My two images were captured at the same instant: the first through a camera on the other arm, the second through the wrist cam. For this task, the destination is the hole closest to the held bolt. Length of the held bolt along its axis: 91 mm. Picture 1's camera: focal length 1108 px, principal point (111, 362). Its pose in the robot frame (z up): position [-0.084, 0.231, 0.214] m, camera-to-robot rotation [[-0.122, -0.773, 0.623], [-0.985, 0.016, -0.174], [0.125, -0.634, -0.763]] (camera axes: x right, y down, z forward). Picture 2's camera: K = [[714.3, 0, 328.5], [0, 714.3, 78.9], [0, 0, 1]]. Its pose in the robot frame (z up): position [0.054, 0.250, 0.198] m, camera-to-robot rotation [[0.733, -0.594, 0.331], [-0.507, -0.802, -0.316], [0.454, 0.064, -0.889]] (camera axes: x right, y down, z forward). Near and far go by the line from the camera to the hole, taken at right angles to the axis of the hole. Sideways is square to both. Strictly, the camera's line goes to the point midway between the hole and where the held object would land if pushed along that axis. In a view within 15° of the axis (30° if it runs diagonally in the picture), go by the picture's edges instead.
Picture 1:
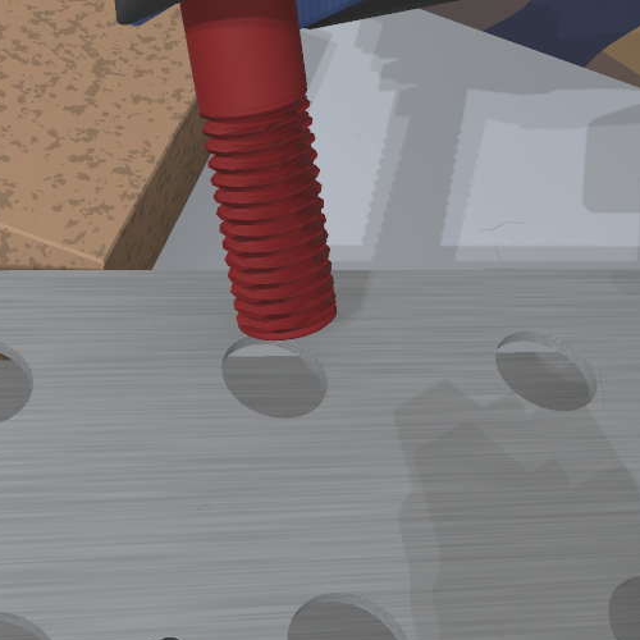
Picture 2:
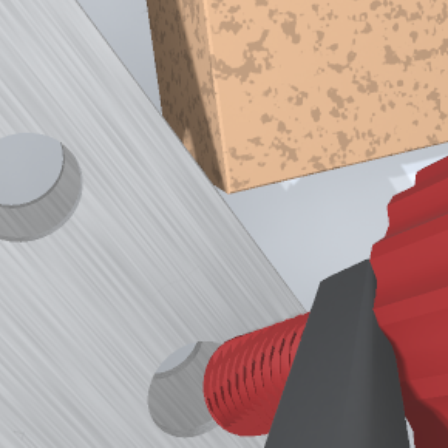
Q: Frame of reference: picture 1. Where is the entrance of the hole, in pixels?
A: (274, 374)
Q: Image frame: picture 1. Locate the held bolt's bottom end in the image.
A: (287, 318)
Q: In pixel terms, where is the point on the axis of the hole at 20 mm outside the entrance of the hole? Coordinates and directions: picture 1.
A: (300, 305)
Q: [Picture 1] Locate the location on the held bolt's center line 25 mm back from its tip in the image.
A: (268, 198)
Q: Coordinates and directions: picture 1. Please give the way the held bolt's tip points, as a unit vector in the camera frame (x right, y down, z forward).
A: [0.21, 0.87, 0.44]
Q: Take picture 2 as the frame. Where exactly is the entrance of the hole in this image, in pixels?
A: (196, 389)
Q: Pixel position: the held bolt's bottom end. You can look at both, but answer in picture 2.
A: (243, 385)
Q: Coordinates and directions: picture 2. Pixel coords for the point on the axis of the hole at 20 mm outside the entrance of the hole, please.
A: (226, 436)
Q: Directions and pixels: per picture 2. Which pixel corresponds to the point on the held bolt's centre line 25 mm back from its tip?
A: (308, 370)
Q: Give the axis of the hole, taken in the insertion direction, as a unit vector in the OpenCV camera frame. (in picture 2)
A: [-0.45, -0.06, 0.89]
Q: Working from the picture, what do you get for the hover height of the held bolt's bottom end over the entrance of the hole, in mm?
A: 7.4
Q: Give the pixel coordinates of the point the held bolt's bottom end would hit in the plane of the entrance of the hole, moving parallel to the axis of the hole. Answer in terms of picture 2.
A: (231, 370)
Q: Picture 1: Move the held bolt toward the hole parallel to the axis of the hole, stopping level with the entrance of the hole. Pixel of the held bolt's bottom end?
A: (278, 343)
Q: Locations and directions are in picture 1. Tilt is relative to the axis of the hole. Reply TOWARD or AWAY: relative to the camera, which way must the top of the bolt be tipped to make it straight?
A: TOWARD
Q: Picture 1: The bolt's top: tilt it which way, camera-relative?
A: Toward the camera.
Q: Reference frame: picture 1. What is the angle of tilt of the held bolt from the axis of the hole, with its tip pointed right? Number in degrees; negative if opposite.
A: 26
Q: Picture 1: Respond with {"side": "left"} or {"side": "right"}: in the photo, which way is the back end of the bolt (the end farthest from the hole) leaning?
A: {"side": "left"}
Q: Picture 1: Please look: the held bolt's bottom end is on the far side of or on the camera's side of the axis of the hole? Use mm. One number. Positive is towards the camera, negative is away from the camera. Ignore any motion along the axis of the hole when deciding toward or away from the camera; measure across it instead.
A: -8.2
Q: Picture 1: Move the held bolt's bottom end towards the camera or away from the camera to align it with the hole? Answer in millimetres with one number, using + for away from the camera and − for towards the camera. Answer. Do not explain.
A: -8.2
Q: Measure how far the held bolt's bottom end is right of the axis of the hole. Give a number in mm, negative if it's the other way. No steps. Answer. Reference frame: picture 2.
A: 8.1
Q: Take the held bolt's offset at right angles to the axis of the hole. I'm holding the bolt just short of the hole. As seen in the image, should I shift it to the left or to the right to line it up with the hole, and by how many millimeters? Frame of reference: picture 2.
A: To the left, 8.1 mm
